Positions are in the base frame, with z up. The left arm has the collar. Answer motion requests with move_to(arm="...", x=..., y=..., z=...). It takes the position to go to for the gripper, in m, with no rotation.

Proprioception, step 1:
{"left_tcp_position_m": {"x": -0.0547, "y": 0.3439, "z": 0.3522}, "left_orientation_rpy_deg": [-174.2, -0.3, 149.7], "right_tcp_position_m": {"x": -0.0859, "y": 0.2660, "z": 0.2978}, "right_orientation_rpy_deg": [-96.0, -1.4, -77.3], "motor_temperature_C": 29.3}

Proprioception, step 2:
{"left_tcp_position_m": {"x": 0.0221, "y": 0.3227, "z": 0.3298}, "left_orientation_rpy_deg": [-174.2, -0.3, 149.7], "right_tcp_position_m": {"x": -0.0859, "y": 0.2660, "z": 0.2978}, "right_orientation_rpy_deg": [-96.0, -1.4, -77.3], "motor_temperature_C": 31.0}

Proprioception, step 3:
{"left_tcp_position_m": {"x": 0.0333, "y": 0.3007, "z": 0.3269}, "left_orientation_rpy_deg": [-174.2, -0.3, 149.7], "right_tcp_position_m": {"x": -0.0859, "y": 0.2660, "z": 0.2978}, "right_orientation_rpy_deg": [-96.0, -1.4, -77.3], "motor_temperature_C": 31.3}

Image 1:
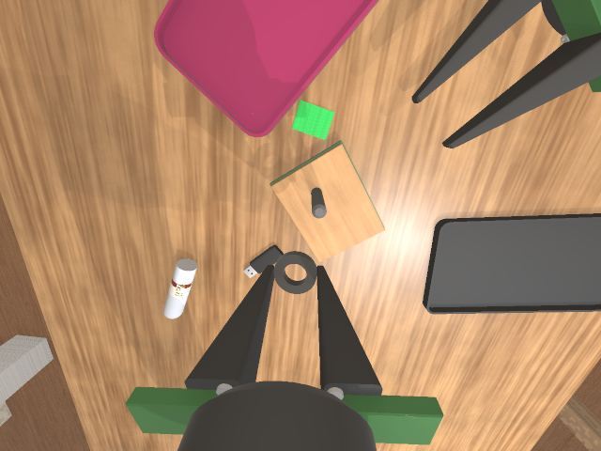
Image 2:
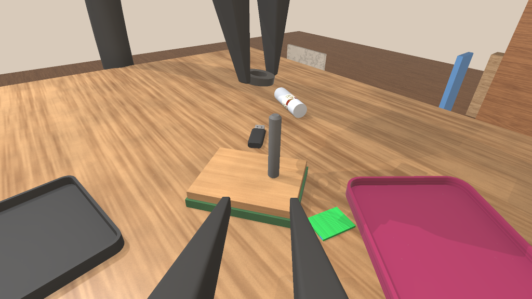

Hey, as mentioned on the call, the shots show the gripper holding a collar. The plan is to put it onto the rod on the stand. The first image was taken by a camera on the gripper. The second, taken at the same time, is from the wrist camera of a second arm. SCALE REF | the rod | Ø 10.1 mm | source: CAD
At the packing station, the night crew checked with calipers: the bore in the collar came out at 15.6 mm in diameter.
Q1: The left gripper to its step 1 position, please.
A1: move_to(arm="left", x=-0.0547, y=0.3439, z=0.3522)
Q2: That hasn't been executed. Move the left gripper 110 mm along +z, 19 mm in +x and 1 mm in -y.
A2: move_to(arm="left", x=0.0523, y=0.2997, z=0.4369)
